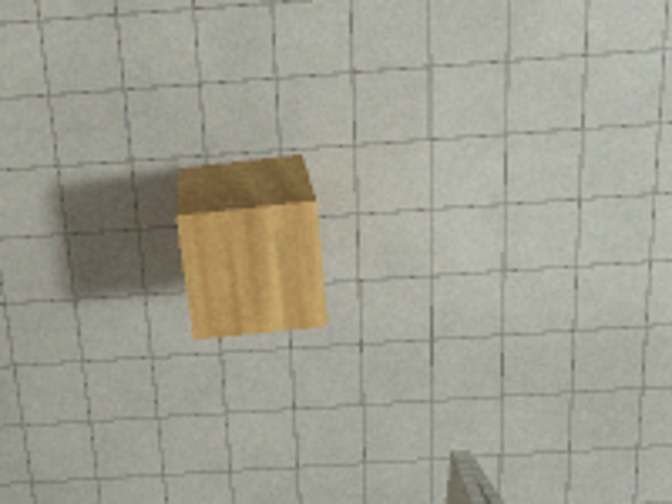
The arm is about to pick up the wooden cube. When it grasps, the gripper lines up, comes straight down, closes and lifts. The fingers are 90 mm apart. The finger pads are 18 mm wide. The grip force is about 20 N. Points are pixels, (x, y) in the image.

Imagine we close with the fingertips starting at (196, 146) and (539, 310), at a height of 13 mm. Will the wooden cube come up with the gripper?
No
